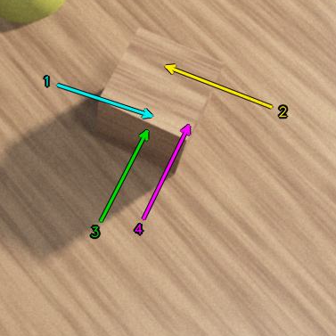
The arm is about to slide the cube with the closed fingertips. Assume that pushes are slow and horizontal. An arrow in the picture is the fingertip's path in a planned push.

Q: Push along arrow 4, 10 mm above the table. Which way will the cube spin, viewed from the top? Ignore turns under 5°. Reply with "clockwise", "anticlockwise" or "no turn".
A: anticlockwise
